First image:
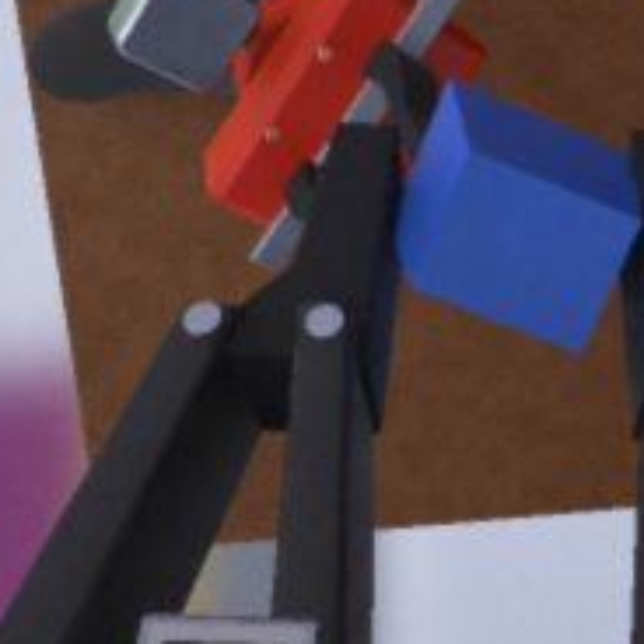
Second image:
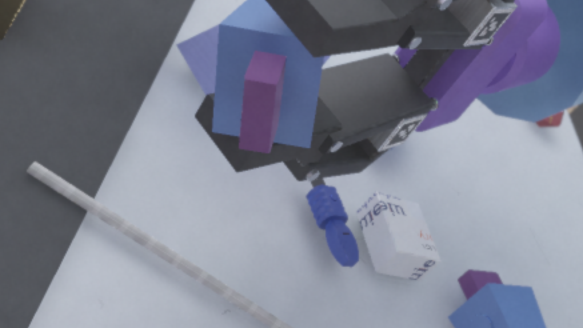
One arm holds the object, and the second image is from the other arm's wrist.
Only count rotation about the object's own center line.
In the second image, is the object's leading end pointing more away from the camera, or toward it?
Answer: toward
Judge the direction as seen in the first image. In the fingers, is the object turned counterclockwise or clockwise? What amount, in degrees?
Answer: clockwise, 21.9 degrees
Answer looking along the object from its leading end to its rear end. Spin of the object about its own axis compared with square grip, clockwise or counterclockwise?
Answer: counterclockwise
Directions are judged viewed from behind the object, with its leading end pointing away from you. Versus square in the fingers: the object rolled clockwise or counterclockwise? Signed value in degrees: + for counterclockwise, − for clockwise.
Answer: -21.9
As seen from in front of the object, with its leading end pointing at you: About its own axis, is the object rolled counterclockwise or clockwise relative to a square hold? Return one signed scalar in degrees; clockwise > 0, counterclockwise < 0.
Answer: -21.9
